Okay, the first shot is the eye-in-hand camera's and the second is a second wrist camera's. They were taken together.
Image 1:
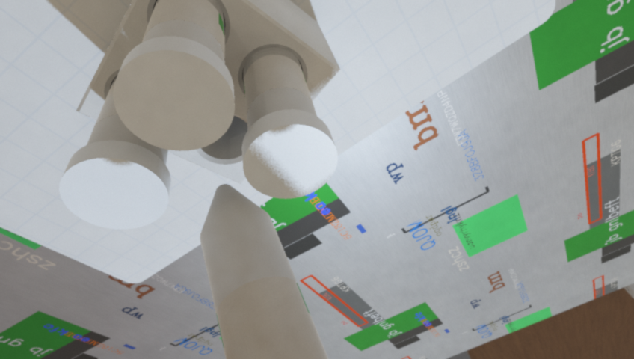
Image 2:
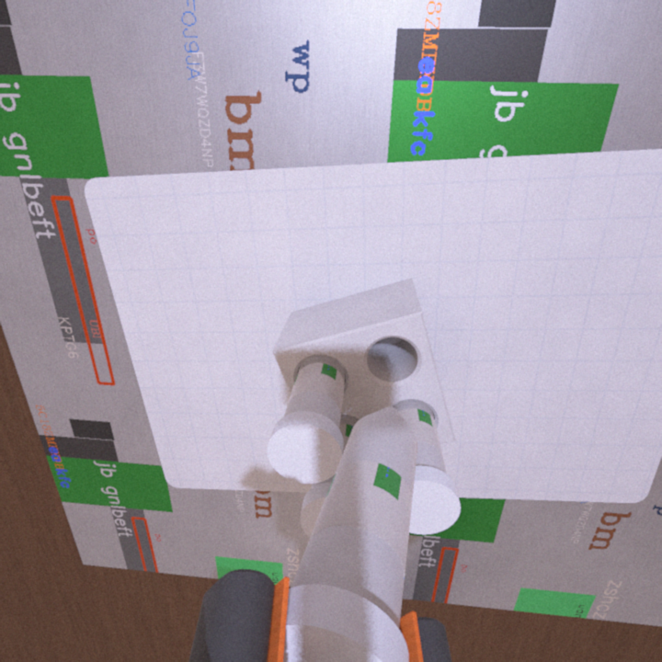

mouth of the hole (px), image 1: (225, 140)
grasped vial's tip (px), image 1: (224, 190)
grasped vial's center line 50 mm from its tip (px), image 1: (252, 281)
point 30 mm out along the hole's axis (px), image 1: (225, 176)
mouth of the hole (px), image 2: (392, 361)
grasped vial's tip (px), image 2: (390, 413)
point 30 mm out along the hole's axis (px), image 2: (394, 389)
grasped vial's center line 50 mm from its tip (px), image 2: (374, 478)
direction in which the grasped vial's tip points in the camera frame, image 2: [0.25, -0.30, 0.92]
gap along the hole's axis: 44.6 mm
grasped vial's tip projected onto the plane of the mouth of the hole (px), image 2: (387, 367)
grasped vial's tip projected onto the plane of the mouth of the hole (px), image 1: (223, 132)
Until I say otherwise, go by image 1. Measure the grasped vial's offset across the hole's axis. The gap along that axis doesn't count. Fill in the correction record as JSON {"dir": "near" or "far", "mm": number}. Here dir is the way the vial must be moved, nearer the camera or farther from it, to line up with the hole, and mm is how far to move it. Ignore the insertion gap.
{"dir": "far", "mm": 4.8}
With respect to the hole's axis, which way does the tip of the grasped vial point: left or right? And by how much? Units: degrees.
left, 11 degrees
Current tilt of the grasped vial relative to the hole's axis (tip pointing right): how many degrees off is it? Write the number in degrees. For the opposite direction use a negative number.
-11
